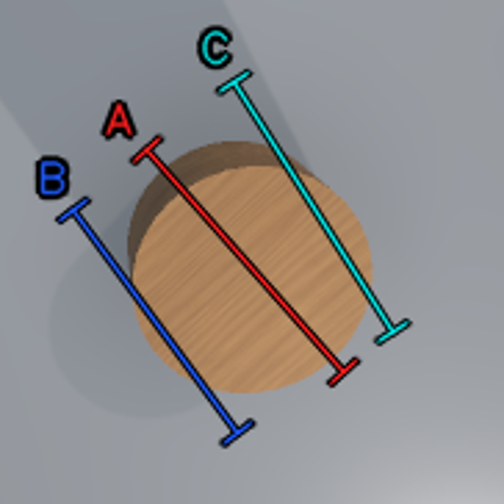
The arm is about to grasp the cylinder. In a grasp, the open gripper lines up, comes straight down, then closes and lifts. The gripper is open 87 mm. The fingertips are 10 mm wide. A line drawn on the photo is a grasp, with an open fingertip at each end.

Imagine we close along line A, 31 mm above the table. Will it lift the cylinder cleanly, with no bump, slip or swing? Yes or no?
Yes
